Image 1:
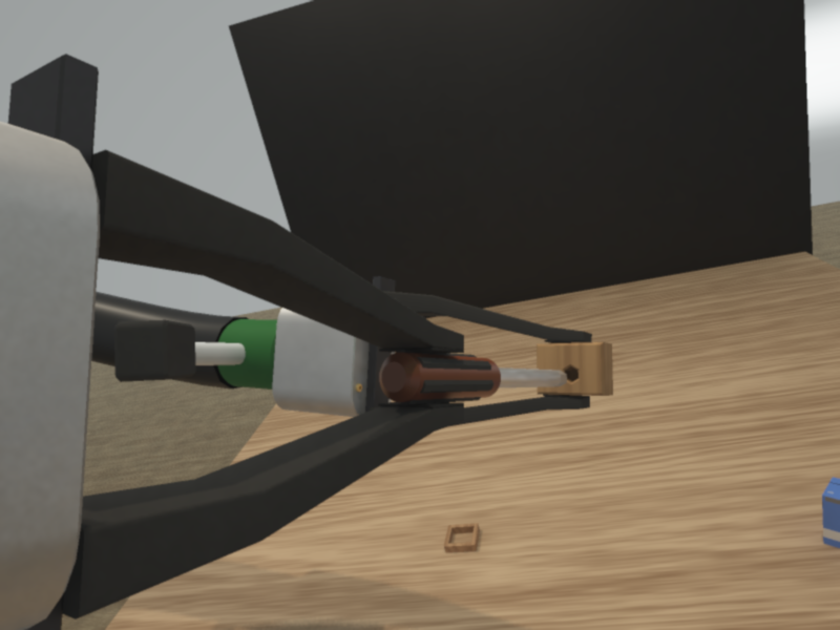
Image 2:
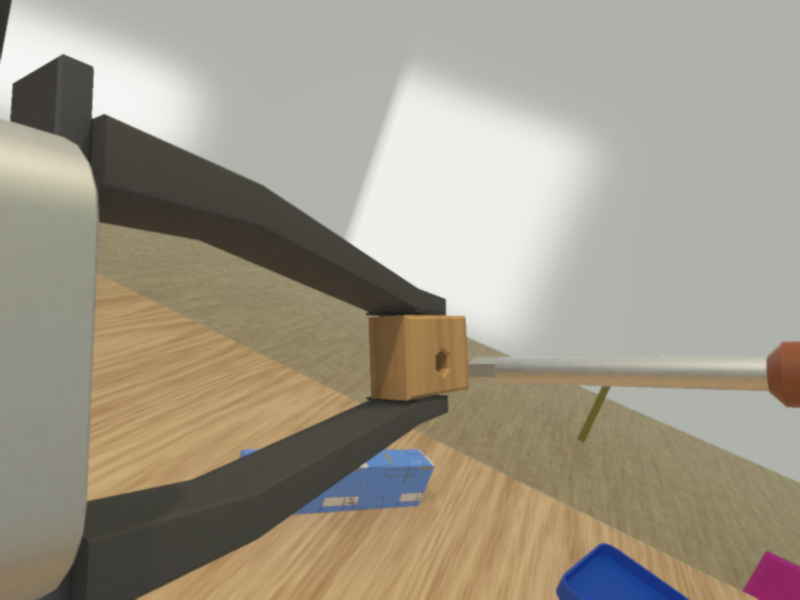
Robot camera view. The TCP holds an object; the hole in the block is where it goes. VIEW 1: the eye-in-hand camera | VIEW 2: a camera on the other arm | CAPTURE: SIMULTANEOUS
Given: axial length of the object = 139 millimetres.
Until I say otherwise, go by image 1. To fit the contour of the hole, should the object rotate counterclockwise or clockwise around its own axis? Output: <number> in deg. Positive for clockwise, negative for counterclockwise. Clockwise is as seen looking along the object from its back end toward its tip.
0

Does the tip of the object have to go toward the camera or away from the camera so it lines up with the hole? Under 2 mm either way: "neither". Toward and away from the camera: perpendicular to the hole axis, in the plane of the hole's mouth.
neither

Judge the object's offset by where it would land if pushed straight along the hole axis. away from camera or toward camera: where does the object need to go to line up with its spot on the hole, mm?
toward camera, 1 mm

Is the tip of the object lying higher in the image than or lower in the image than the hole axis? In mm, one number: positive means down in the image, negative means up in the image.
2

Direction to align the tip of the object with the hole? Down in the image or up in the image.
up
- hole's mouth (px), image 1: [570, 374]
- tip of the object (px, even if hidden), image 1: [560, 378]
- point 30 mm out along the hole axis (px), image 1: [548, 373]
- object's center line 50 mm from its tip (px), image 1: [518, 378]
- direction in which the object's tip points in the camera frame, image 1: [0.55, 0.09, 0.83]
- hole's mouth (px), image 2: [443, 362]
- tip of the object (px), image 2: [473, 369]
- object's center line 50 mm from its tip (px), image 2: [636, 371]
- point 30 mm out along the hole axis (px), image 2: [526, 363]
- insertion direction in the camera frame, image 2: [-0.78, 0.06, 0.62]
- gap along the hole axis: 12 mm
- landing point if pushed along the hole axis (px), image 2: [441, 369]
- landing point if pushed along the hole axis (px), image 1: [568, 378]
